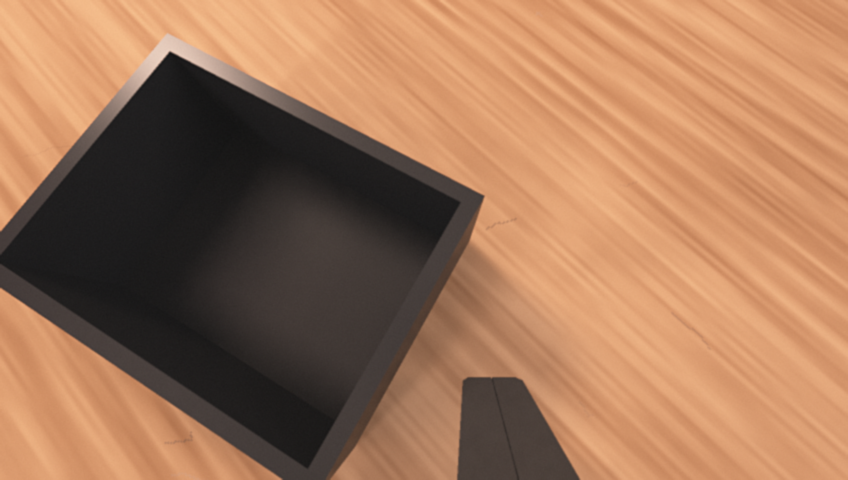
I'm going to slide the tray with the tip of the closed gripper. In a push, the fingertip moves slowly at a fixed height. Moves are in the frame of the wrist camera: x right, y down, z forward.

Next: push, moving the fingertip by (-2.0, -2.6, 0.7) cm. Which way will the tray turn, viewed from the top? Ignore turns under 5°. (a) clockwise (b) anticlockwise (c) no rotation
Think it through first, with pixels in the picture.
The push goes from (491, 384) to (404, 271).
In the picture, it goes mostly up.
The center of mass is at (272, 255). Projected to the push's height, it's at (253, 244).
The push's line passes right of the center of mass.
Pushing up, right of the center of mass, turns it counterclockwise.
Answer: b

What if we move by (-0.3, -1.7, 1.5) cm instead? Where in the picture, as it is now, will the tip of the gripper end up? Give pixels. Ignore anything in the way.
(469, 300)

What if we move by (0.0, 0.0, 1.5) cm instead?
(481, 364)

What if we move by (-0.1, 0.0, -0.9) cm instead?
(490, 398)
